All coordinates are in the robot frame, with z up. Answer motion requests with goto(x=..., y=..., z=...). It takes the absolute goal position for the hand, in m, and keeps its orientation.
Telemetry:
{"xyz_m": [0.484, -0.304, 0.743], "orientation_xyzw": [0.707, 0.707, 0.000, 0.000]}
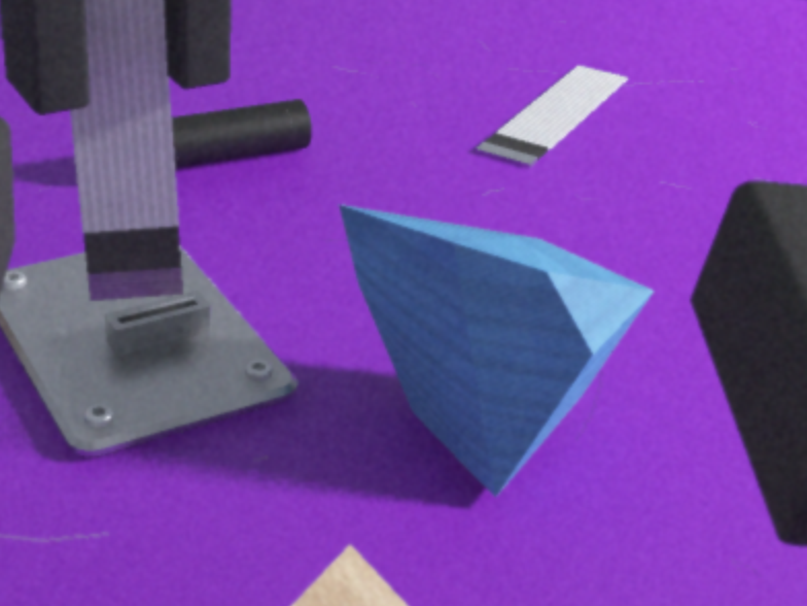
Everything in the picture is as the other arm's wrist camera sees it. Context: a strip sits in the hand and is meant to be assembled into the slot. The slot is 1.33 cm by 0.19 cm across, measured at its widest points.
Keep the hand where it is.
goto(x=0.484, y=-0.304, z=0.743)
